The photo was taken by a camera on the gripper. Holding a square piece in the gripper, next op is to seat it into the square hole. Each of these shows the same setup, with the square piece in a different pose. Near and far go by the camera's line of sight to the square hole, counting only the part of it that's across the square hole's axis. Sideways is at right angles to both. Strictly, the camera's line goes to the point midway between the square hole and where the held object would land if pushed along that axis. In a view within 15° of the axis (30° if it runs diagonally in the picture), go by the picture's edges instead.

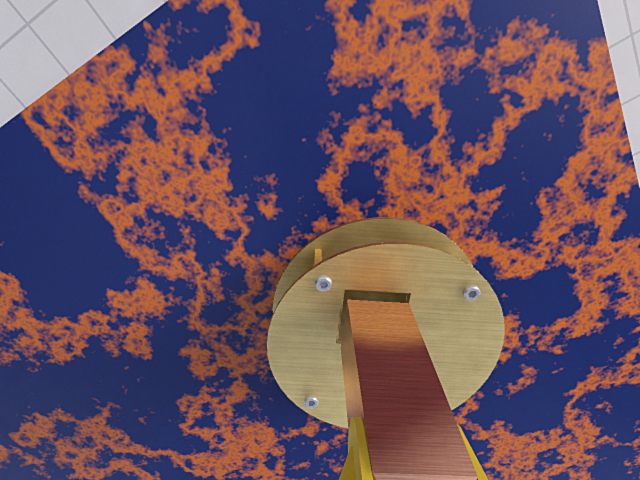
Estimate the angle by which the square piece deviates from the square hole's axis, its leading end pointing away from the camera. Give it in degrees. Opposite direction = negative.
0
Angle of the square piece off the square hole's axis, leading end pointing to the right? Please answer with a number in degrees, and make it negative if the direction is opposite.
0
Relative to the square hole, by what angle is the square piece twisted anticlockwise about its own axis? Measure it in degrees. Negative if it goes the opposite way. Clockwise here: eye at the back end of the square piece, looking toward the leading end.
0
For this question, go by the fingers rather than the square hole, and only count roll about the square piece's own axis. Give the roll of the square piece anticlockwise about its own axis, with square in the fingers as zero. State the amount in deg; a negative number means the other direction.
0
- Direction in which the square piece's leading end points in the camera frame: [-0.02, -0.43, 0.90]

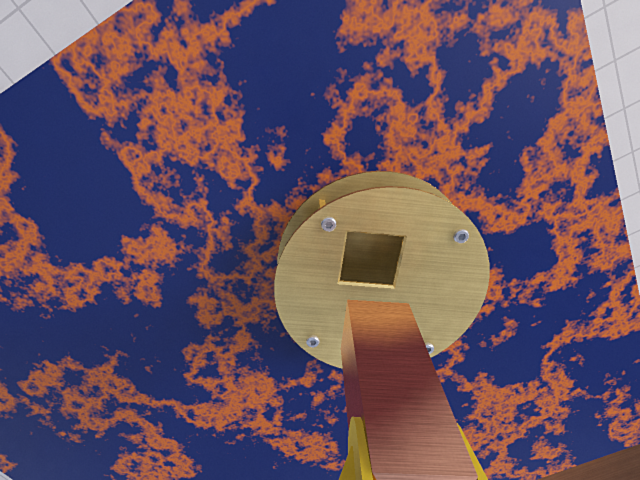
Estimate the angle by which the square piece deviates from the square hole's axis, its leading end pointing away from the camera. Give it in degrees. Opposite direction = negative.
0
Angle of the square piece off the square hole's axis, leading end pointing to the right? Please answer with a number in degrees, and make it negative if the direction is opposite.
+1
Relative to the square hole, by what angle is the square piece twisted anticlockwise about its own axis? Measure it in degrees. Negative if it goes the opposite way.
+2
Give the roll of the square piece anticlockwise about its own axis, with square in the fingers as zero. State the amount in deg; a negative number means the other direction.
0
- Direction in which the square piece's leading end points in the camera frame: [-0.02, -0.42, 0.91]

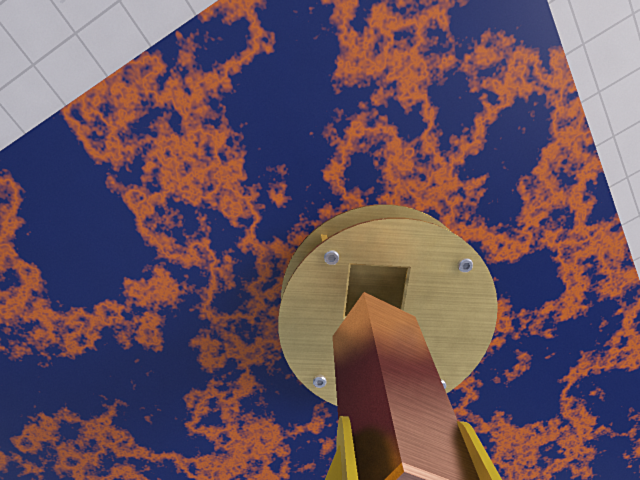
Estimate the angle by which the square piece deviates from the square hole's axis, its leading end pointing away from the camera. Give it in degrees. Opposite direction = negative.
-6
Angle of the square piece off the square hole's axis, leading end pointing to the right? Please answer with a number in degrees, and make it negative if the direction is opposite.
+4
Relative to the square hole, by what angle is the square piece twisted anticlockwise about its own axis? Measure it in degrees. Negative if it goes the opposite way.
-24
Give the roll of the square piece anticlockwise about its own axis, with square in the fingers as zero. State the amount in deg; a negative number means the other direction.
-24
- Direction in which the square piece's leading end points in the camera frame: [-0.02, -0.42, 0.91]

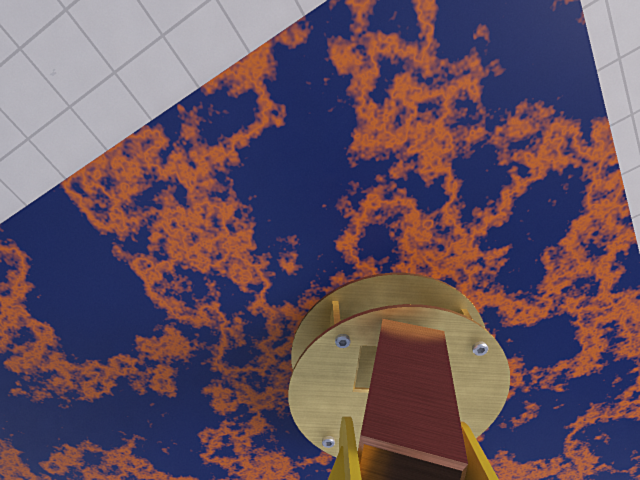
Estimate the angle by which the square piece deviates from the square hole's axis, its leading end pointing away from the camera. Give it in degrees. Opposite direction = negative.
+17
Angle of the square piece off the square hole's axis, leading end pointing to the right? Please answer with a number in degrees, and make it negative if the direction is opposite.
+10
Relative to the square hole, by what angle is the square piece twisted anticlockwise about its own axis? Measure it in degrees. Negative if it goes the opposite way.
0
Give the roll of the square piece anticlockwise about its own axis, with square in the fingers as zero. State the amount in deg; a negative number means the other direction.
-2
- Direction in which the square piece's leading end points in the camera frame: [0.24, -0.20, 0.95]

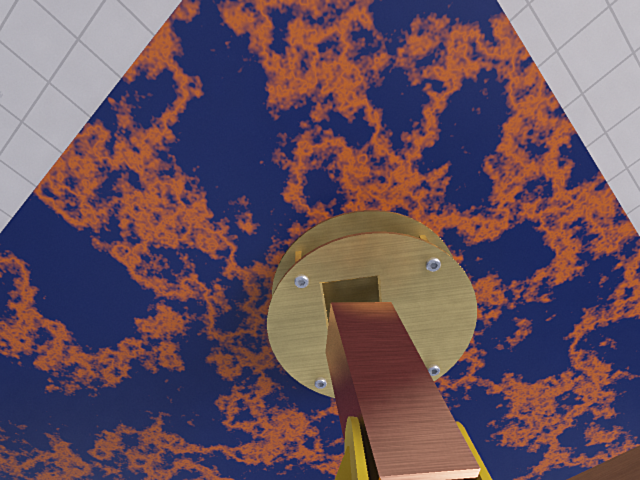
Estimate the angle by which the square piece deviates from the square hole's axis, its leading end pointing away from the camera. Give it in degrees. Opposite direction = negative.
0
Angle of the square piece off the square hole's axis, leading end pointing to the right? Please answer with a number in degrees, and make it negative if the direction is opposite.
-7
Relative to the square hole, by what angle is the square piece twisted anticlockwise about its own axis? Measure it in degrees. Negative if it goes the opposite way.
-13
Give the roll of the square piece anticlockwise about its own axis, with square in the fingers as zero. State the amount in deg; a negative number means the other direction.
0
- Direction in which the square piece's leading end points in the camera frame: [-0.13, -0.42, 0.90]

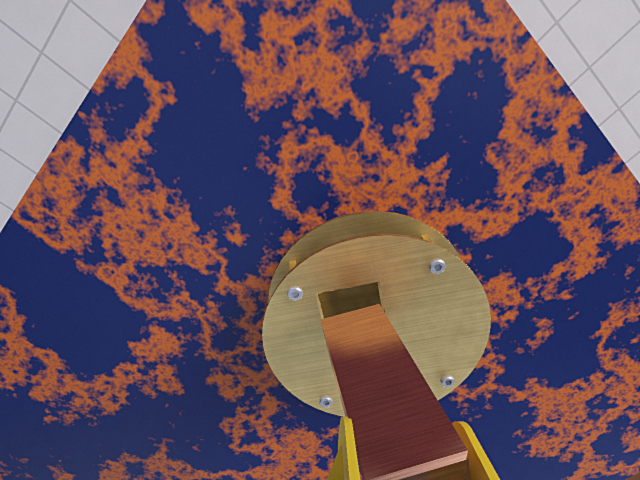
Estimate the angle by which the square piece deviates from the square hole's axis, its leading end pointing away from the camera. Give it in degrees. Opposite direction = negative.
+4
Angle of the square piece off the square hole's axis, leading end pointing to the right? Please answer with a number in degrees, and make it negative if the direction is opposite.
-8
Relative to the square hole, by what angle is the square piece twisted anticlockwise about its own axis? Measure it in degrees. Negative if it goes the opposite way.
-1
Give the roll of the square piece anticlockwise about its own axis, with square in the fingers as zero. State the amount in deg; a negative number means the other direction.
+17
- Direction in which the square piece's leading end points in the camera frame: [-0.15, -0.33, 0.93]

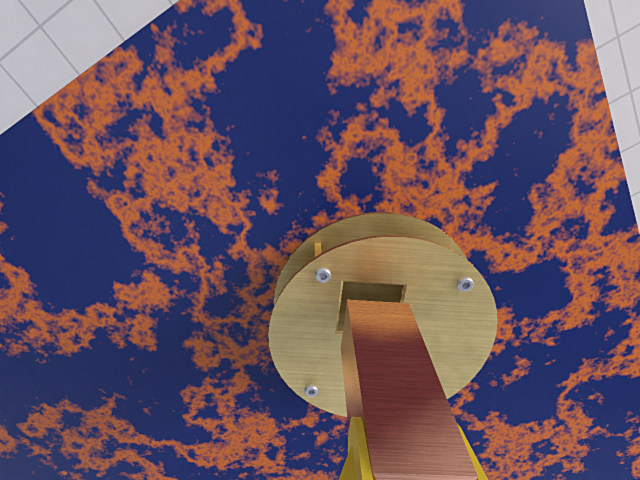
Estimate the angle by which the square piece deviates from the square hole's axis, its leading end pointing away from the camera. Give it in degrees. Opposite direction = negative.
0
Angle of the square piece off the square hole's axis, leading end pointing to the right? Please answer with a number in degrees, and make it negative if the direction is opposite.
0
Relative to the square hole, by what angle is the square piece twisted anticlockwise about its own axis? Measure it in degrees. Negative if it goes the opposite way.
0
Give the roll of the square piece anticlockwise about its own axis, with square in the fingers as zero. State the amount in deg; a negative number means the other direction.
0
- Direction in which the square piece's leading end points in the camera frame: [-0.02, -0.42, 0.91]

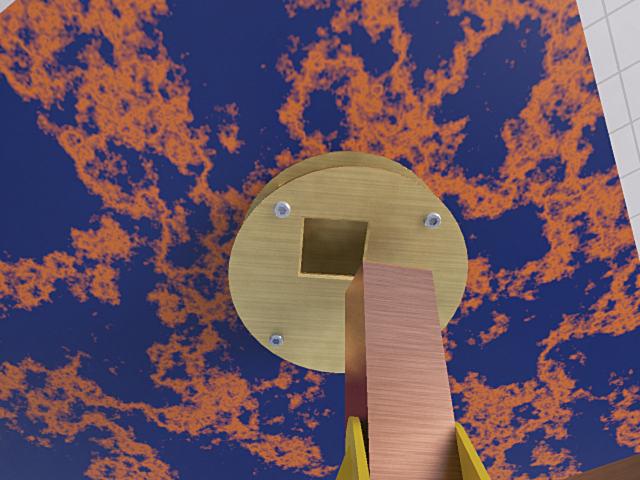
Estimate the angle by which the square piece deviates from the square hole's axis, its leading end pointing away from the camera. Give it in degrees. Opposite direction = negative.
-29
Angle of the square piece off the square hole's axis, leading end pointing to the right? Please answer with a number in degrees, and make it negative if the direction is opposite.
+10
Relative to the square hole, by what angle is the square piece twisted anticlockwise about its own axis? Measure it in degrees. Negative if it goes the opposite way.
-6
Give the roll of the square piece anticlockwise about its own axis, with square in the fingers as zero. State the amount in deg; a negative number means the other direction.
-6
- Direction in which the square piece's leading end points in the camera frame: [0.04, -0.82, 0.57]
